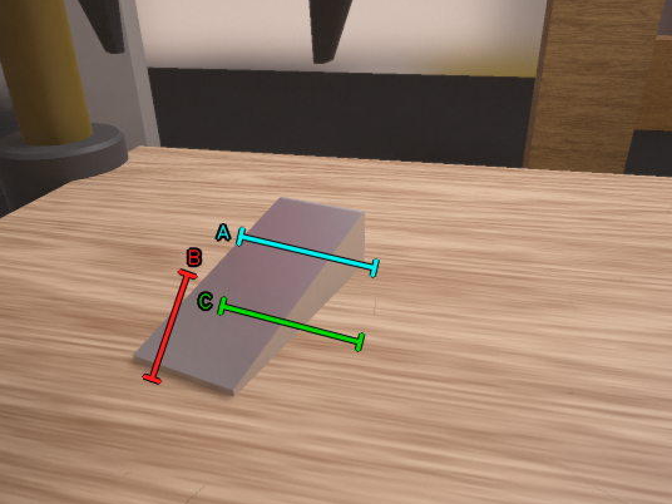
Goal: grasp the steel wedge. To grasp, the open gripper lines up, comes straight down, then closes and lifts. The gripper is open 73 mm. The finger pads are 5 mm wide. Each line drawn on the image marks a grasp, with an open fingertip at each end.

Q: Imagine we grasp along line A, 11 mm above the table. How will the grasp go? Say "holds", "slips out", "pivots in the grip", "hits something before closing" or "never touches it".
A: holds
